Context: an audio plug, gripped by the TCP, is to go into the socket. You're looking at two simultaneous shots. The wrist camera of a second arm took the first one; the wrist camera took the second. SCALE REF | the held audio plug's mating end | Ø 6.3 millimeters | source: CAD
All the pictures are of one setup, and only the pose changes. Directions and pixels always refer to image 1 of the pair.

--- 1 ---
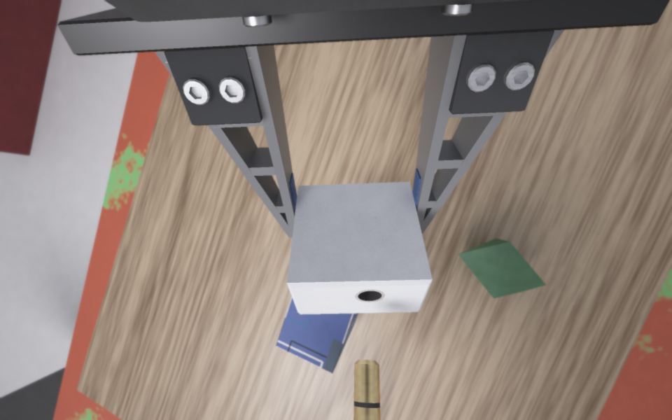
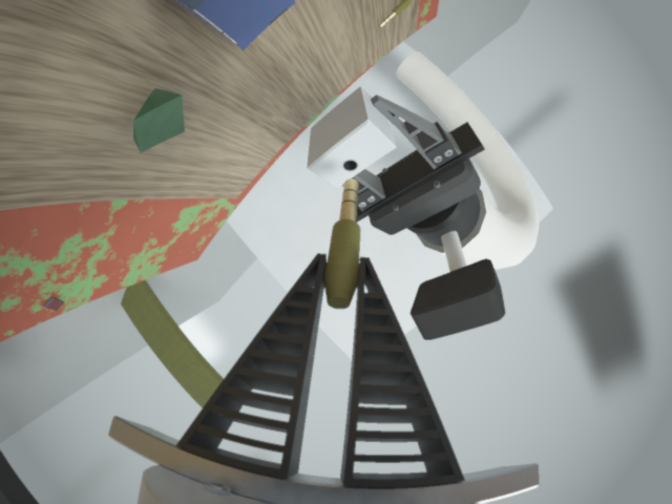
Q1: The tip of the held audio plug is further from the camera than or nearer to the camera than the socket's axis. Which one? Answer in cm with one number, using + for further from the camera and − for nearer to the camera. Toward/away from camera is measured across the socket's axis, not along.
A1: 0.2
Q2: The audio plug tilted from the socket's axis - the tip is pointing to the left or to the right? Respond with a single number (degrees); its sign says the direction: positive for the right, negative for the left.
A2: 4
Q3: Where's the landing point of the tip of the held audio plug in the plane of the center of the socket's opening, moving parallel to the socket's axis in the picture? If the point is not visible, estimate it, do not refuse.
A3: (363, 299)
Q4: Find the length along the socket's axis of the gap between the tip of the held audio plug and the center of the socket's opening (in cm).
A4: 1.6 cm

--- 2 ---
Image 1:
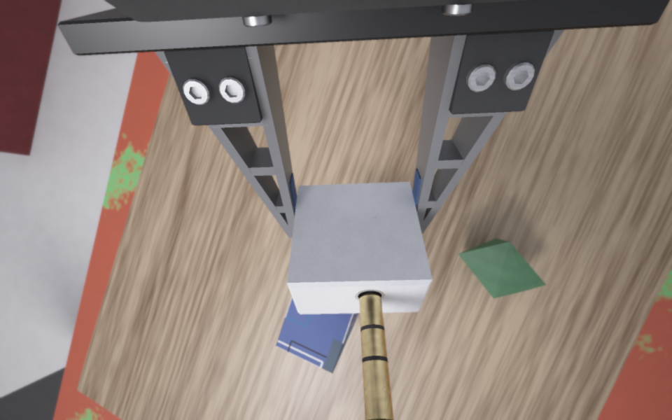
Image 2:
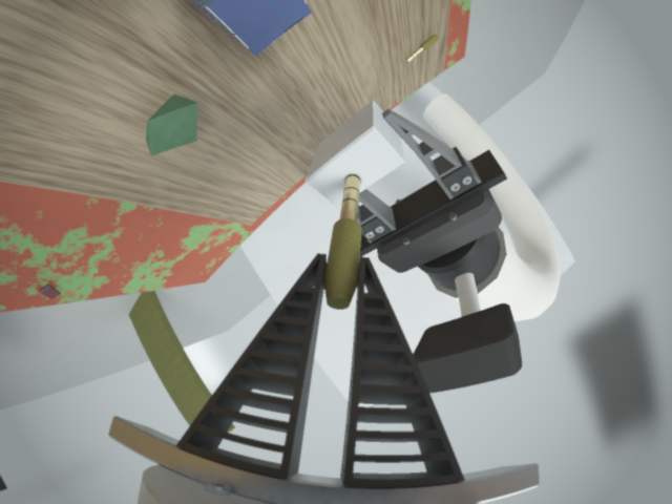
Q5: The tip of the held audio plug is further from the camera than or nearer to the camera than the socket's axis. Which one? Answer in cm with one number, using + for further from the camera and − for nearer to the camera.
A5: 0.0
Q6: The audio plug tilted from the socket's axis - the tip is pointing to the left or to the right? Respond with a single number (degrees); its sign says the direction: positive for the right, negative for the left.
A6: 0
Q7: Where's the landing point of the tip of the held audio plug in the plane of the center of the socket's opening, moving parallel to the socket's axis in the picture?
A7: (369, 295)
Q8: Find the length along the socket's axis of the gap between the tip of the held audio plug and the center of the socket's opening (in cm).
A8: 0.0 cm

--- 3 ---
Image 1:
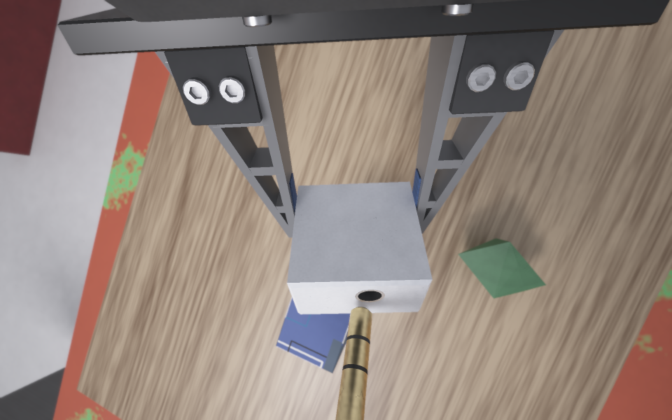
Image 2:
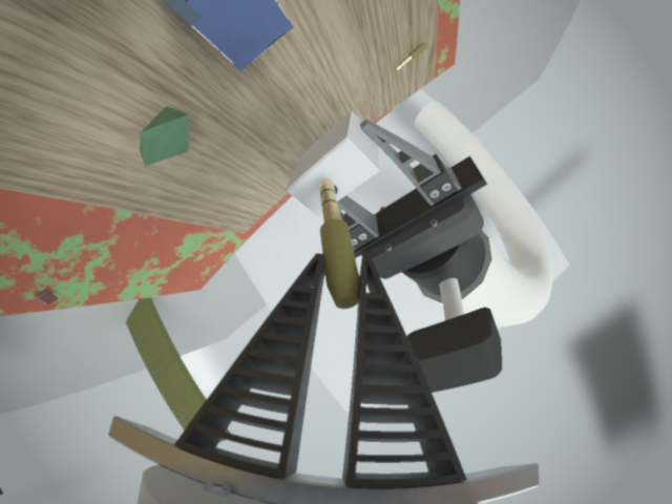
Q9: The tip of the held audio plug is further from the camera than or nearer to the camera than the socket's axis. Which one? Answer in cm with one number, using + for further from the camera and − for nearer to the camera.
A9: 0.4
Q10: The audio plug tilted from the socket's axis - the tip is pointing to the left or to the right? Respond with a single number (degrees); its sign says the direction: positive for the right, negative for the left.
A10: 8
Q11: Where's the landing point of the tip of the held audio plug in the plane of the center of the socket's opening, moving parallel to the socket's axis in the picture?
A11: (361, 302)
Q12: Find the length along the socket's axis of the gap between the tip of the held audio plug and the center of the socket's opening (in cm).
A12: 0.2 cm

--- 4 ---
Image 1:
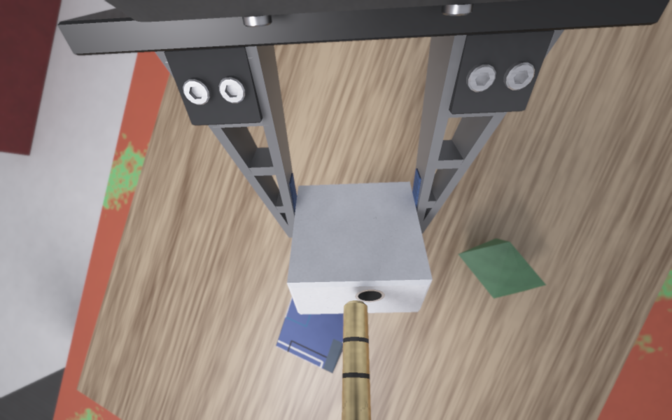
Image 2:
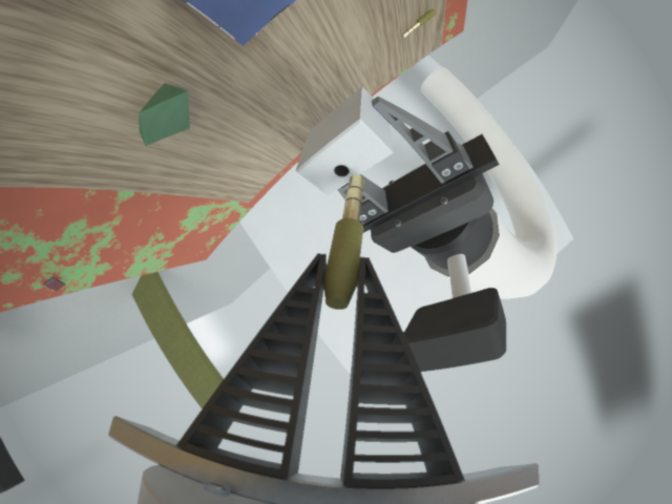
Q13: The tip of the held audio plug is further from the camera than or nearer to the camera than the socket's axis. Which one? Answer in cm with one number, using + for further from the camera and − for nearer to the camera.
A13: -0.6
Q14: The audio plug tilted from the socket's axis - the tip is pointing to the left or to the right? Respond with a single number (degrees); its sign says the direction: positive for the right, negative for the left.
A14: 2
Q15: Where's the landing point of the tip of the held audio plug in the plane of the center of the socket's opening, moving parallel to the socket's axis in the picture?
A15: (354, 287)
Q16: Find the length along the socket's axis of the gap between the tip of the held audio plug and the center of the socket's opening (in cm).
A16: 0.4 cm
